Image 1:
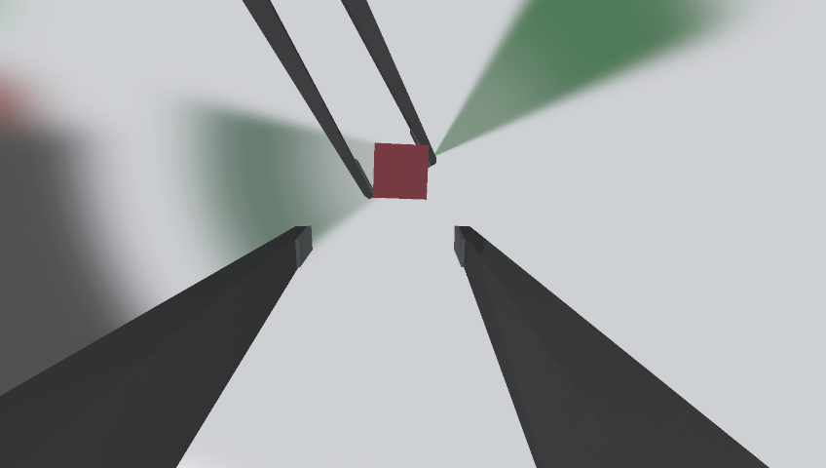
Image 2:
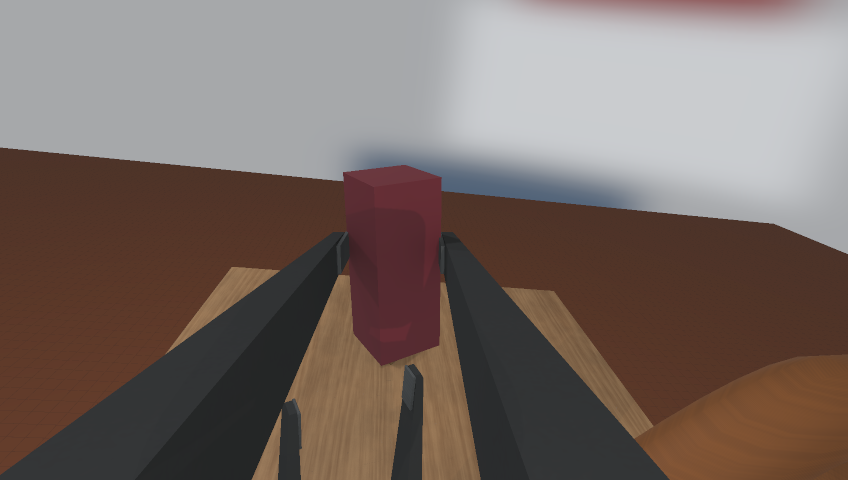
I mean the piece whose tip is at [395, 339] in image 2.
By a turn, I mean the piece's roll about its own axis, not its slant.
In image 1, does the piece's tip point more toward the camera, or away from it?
toward
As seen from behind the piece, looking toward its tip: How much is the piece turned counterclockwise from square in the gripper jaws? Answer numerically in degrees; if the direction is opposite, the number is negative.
30
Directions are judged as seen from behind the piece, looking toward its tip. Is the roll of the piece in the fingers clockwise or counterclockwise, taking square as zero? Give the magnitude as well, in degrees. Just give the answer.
30° counterclockwise
